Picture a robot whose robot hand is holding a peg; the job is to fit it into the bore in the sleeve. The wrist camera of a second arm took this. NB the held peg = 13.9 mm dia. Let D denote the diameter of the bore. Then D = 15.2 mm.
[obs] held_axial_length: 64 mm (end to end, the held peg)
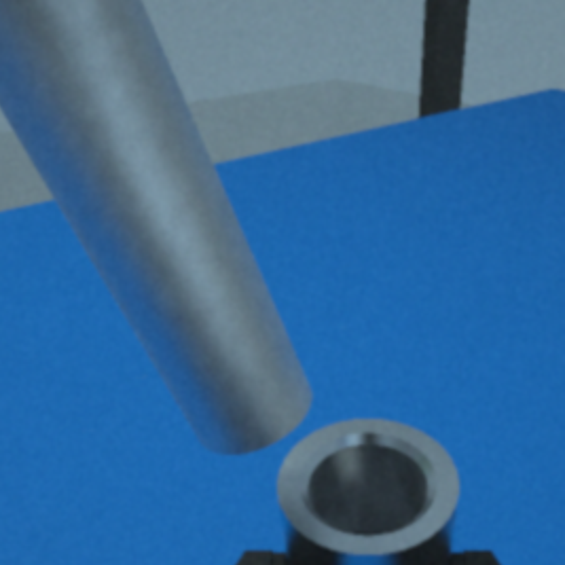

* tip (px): [254, 411]
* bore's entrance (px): [368, 481]
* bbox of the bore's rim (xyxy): [307, 438, 428, 528]
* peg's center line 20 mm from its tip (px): [174, 256]
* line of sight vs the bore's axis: 42 degrees
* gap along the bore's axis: 12 mm
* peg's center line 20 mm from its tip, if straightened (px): [230, 255]
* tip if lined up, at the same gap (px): [368, 413]
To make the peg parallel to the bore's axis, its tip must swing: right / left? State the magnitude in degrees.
16 degrees left
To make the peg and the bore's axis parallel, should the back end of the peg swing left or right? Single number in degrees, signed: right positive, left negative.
16
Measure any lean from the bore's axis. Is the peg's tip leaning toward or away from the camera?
It's leaning toward the camera.
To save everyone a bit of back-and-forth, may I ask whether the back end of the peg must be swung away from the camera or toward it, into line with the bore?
Toward
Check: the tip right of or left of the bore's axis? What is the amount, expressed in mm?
13 mm left
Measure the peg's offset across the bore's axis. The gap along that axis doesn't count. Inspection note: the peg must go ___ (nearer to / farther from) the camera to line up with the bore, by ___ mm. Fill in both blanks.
Nearer to, 1 mm
